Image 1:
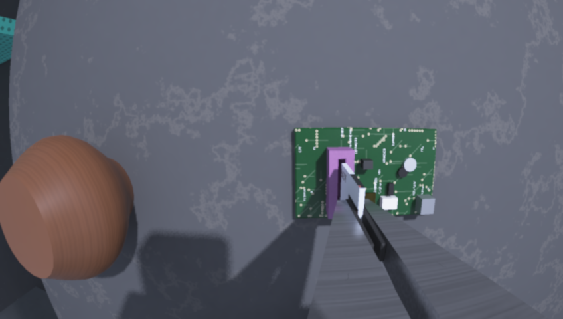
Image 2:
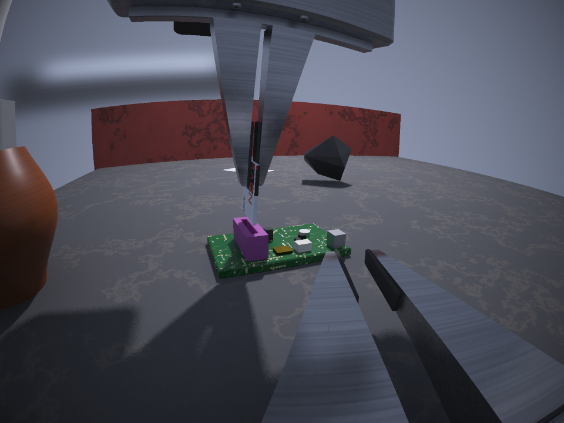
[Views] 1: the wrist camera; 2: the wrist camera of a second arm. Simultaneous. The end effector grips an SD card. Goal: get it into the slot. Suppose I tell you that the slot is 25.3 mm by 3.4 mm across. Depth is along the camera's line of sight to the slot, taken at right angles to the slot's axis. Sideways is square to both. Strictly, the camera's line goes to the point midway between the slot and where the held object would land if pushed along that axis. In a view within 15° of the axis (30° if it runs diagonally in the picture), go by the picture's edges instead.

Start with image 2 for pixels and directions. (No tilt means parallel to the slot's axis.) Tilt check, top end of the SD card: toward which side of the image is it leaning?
Right
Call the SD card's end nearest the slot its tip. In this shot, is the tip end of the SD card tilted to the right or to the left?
It's tilted to the left.
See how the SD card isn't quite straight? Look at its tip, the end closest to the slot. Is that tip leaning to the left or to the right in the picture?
Left
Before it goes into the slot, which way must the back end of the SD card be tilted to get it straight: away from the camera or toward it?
The back end must be tilted 4° away from the camera.
